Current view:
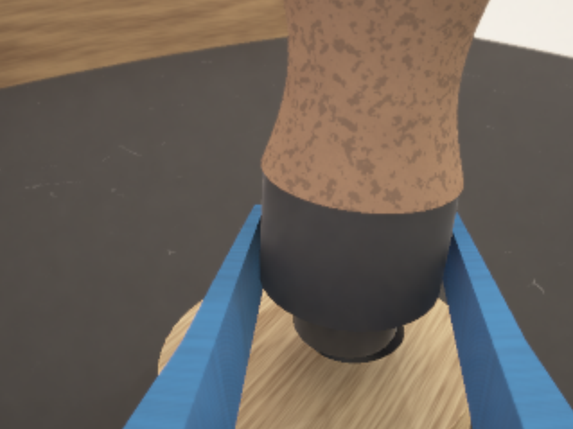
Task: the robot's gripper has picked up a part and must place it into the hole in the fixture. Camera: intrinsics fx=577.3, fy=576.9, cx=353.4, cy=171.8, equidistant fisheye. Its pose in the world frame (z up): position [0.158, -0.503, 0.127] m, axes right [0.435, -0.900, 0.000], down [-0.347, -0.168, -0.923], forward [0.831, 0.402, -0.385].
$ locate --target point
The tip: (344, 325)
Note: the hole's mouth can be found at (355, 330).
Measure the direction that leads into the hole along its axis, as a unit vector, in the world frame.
[0.00, 0.00, -1.00]

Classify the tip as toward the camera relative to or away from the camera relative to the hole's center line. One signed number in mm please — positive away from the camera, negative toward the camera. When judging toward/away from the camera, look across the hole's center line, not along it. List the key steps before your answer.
Tip at (344, 325), hole at (355, 330)
Gap along the axis ≈ 7.1 mm
Pushed straight in, it lands at (344, 346)
Its miss has a component of 15.1 px toward the camera
Scale that way ≈ 2.22 px/mm
Offset = 15.1 / 2.22 = 6.8 mm
Final answer: -6.8

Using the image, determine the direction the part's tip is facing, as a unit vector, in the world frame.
[-0.05, 0.09, -0.99]

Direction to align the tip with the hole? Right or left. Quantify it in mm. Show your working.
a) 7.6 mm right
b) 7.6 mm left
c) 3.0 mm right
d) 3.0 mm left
Tip at (344, 325), hole at (355, 330)
Gap along the axis ≈ 7.1 mm
Pushed straight in, it lands at (344, 346)
Its miss has a component of 10.8 px left
Scale that way ≈ 3.58 px/mm
Offset = 10.8 / 3.58 = 3.0 mm
Final answer: c

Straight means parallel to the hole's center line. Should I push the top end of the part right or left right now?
Left

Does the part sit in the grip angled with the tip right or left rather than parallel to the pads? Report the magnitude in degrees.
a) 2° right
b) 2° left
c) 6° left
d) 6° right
c
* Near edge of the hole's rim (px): (355, 363)
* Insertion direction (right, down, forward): [0.00, 0.92, 0.39]
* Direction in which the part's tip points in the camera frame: [-0.10, 0.92, 0.38]
